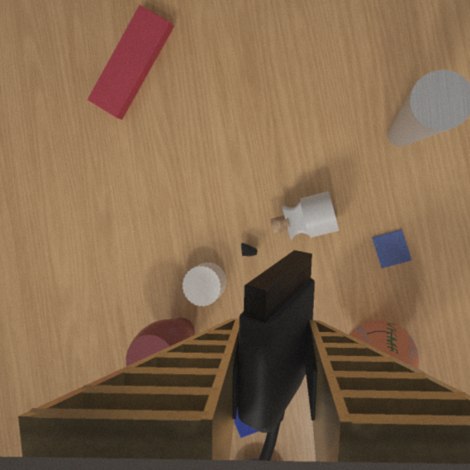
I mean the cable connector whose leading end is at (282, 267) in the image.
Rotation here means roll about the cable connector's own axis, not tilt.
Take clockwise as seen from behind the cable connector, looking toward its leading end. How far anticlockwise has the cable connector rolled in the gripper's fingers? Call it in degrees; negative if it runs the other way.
28
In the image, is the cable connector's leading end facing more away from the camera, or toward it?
toward
